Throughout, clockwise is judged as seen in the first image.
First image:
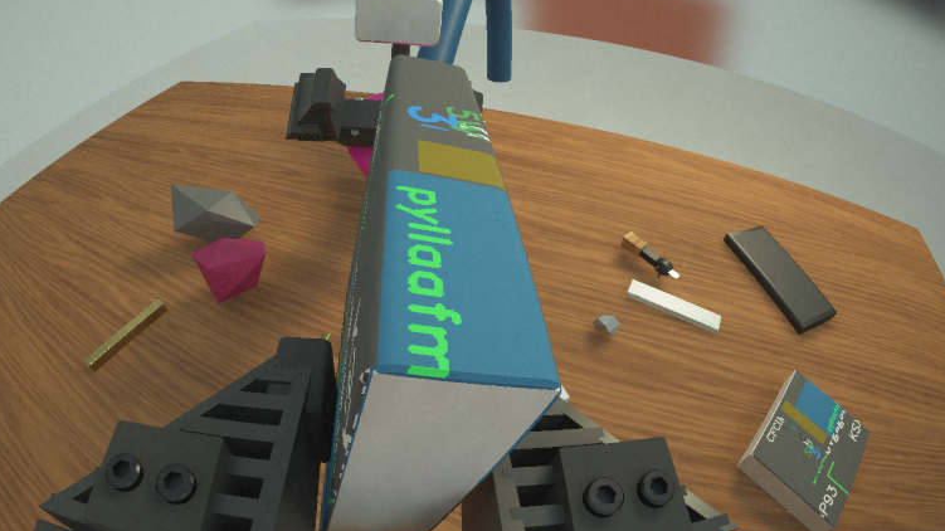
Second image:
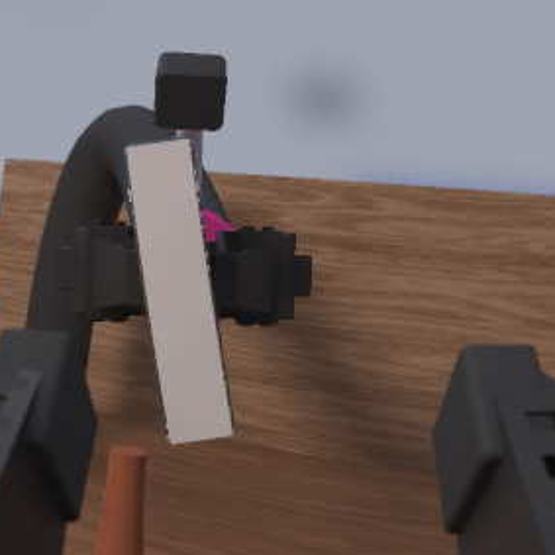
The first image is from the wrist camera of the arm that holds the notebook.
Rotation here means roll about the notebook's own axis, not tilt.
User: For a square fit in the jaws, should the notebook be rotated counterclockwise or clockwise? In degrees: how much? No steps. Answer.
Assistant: Counterclockwise, 10 deg
